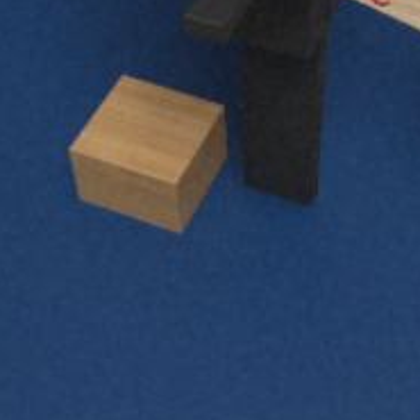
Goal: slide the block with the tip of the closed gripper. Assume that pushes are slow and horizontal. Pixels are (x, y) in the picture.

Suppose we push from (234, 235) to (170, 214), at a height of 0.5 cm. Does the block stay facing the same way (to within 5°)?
No
